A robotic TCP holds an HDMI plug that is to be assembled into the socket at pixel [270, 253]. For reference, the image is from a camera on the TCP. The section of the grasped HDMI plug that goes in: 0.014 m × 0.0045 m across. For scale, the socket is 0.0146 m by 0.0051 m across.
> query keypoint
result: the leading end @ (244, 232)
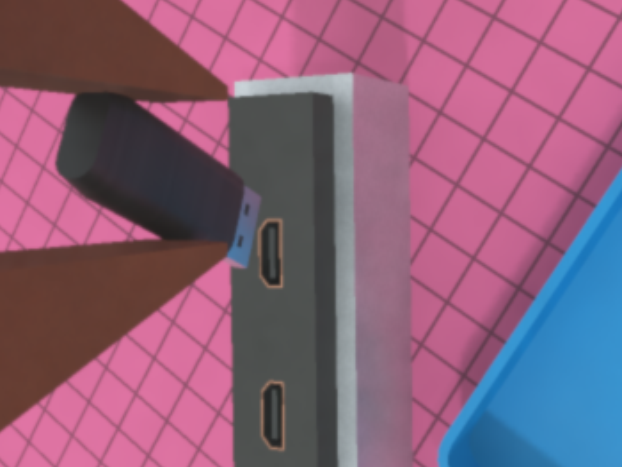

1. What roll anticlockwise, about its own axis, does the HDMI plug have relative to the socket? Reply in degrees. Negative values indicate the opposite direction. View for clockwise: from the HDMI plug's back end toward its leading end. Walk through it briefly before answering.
Across its leading end, its midline runs from (237, 267) to (251, 197)
Matched to the socket, that would run from (238, 267) to (251, 197)
So it's rolled about 2° clockwise
Final answer: -2
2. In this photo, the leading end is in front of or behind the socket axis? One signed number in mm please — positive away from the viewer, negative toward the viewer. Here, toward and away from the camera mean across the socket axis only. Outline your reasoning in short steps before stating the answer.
Leading end at (244, 232), socket at (270, 253)
Gap along the axis ≈ 32.2 mm
Pushed straight in, it lands at (321, 224)
Its miss has a component of 54.1 px toward the viewer
Scale that way ≈ 3.96 px/mm
Offset = 54.1 / 3.96 = 13.7 mm
Final answer: -13.7
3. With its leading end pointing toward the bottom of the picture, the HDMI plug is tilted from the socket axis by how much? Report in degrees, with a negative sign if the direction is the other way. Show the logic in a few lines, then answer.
Leading end at (244, 232)
30 mm back along its center line: (152, 175)
If it were straight, that would be at (147, 241)
The difference has a component of 65.7 px toward the top of the picture
At about 6.18 px/mm, that's 65.7 / 6.18 = 10.6 mm
Its back end leans asin(10.6 / 30) = 21° that way, so its leading end points toward the bottom of the picture
Final answer: 21
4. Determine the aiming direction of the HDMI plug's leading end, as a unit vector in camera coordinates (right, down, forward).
[0.45, 0.33, 0.83]
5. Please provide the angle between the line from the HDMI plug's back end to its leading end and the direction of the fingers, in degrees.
21°
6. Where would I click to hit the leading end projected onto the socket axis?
(188, 264)
